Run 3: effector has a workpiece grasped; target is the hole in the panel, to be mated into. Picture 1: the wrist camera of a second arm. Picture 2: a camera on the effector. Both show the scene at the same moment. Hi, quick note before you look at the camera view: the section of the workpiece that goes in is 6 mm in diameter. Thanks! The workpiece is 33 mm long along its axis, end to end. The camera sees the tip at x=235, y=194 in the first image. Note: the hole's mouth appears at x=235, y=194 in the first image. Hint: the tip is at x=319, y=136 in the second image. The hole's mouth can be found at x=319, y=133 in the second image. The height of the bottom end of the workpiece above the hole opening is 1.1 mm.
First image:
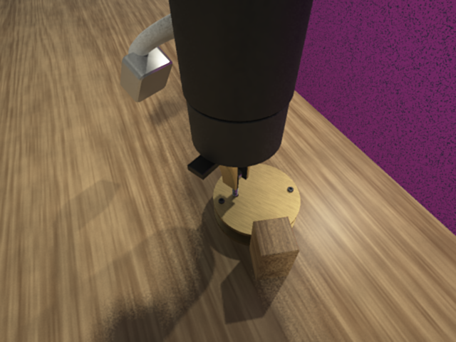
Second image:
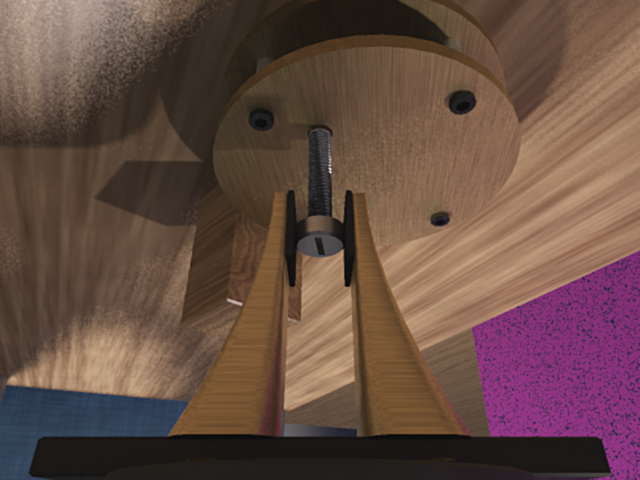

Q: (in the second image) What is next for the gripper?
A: It's lined up and straight, so push it straight in.
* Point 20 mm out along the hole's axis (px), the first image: x=235, y=182
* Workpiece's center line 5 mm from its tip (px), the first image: x=235, y=191
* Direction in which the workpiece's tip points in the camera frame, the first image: [0.00, 0.65, 0.76]
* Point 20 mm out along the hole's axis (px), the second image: x=319, y=195
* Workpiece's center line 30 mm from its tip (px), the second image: x=319, y=235
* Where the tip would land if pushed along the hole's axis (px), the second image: x=319, y=133
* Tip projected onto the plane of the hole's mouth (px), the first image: x=235, y=194
